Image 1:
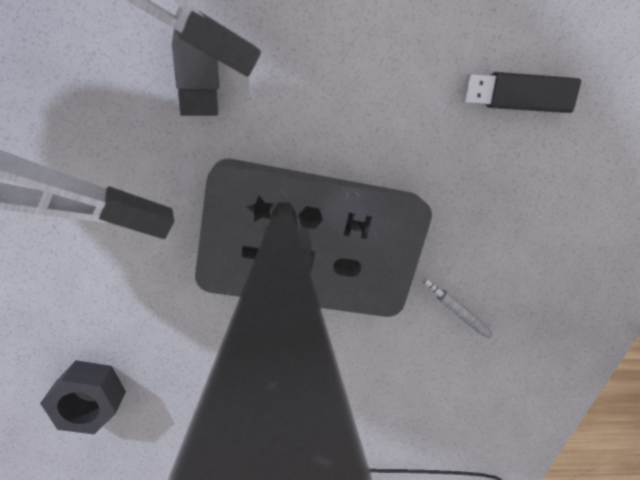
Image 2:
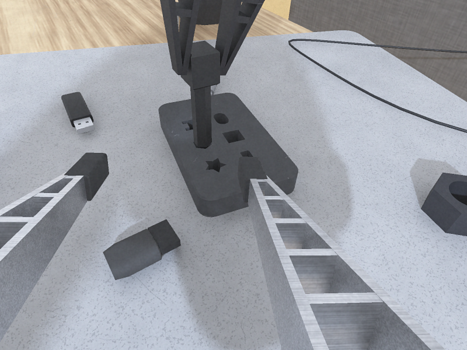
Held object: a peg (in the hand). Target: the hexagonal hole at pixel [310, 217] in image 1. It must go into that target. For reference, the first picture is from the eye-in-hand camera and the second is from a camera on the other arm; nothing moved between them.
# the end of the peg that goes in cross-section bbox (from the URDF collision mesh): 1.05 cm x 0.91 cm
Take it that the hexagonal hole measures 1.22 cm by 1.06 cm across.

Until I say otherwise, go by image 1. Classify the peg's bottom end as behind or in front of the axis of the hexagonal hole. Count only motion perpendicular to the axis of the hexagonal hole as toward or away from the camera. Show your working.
Image 1: tip at (283, 212), hexagonal hole at (310, 217)
Image 2: tip at (202, 142), hexagonal hole at (202, 143)
Let g be the gap along the axis, d the offset away from image 1's camera, and s the offset to the right in image 1
s ≈ -11.3 mm
In image 1 it looks -4.7 mm out along the axis: 0.32 g + 0.94 d + 0.08 s = -4.7
In image 2 it looks 0.7 mm out along the axis: 0.79 g + 0.36 d + 0.49 s = 0.7
Solving: g = 11.5 mm, d = -8.0 mm
So: in front
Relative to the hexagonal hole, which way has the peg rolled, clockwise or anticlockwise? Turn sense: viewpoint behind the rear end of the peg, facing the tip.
anticlockwise
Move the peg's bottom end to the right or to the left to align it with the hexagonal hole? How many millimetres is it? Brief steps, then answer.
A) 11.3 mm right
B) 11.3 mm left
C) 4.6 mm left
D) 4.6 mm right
Tip at (283, 212), hexagonal hole at (310, 217)
Gap along the axis ≈ 11.4 mm
Pushed straight in, it lands at (283, 205)
Its miss has a component of 24.8 px to the left
Scale that way ≈ 2.2 px/mm
Offset = 24.8 / 2.2 = 11.3 mm
So: A
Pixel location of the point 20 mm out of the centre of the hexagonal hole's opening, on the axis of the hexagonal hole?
(313, 233)
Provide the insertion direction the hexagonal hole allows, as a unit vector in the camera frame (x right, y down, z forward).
[-0.09, -0.36, 0.93]
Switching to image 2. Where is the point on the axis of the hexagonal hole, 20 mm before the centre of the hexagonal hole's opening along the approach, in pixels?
(201, 116)
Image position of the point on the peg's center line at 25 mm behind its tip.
(201, 104)
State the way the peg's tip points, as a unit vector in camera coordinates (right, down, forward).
[-0.03, 0.73, 0.69]
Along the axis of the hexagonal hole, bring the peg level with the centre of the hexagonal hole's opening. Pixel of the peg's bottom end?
(203, 157)
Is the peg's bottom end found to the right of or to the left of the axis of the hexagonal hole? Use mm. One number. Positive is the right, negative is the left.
+0.2
